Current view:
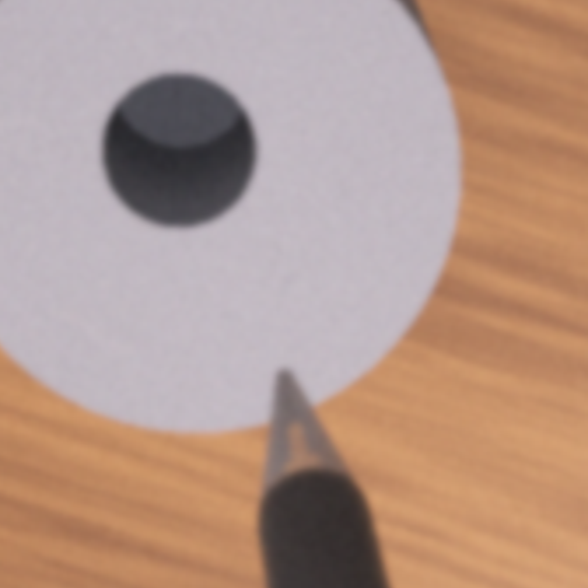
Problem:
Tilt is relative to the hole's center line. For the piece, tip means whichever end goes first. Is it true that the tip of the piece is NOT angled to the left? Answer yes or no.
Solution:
no

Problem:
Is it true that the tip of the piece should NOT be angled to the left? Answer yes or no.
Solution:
yes

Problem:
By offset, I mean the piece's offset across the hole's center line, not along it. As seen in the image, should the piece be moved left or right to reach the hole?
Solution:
Left

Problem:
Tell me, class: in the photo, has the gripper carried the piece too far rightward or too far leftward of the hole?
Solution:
It has carried it too far rightward.

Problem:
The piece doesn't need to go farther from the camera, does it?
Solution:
No, it doesn't.

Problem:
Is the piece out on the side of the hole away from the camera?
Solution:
Yes

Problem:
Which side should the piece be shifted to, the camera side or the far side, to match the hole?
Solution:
The camera side, 8.8 mm.
